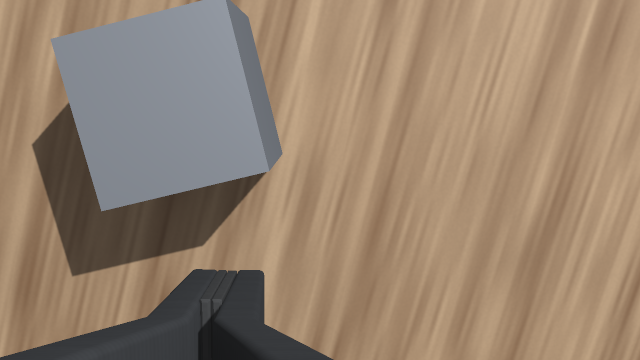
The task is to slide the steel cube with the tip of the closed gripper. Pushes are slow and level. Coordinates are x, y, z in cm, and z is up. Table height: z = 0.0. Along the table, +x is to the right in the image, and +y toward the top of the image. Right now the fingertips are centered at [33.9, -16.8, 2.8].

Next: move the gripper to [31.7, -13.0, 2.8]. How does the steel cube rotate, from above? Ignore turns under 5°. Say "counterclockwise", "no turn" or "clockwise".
clockwise
